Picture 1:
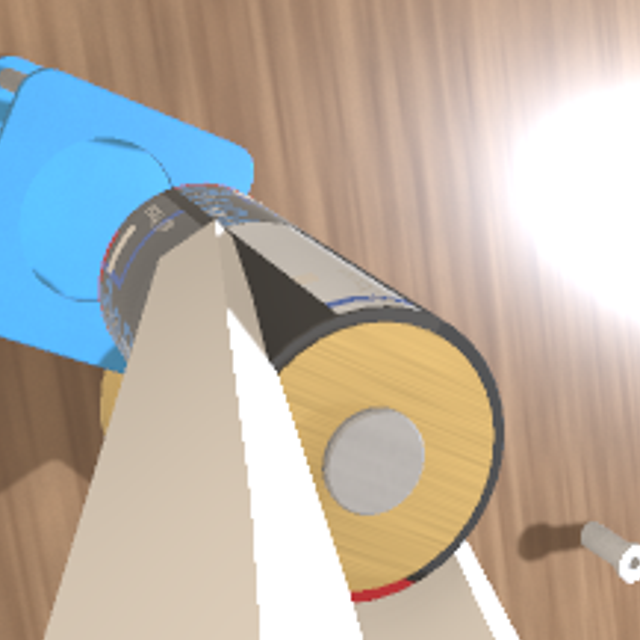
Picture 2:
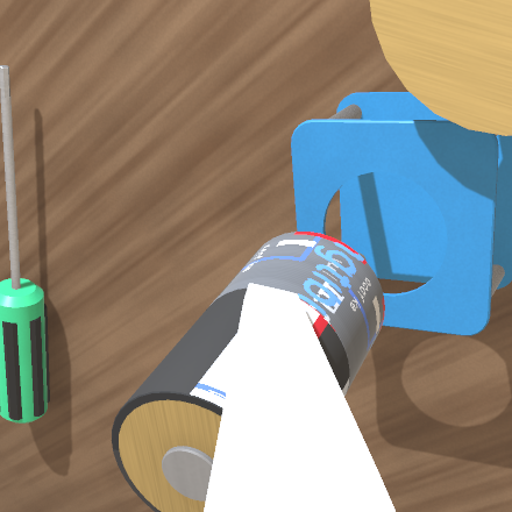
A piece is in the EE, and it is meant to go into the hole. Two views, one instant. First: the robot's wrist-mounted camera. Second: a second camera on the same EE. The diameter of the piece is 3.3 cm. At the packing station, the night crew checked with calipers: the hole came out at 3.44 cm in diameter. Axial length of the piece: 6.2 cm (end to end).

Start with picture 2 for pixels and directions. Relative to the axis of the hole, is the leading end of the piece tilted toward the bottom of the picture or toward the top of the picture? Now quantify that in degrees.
5° up
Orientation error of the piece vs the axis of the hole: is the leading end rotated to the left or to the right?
Left
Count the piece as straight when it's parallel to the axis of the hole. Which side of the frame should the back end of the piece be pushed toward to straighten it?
Left
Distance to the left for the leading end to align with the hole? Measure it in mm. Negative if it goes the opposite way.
-0.9
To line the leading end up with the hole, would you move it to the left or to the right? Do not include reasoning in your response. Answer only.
Right
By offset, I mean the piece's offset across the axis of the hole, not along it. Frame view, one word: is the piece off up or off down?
up
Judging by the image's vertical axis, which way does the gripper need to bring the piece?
Down
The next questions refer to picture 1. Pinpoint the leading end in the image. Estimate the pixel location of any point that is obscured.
[195, 281]
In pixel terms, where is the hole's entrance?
[100, 220]
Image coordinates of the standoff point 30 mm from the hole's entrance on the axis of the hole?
[154, 259]
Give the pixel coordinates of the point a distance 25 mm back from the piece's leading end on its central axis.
[249, 335]
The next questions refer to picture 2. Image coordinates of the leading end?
[313, 298]
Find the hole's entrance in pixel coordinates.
[383, 236]
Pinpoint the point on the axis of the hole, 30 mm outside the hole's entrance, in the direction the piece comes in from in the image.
[341, 279]
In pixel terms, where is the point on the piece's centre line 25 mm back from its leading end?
[272, 358]
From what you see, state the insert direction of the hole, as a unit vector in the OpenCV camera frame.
[0.46, -0.48, 0.75]
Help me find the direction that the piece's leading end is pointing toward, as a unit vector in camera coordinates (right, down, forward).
[0.40, -0.56, 0.73]
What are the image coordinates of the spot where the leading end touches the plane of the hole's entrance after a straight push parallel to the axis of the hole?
[380, 230]
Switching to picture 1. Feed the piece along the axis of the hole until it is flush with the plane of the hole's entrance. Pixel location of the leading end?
[108, 219]
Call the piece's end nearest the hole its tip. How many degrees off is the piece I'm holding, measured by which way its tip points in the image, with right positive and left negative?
6°
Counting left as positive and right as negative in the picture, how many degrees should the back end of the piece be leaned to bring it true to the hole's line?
-6°
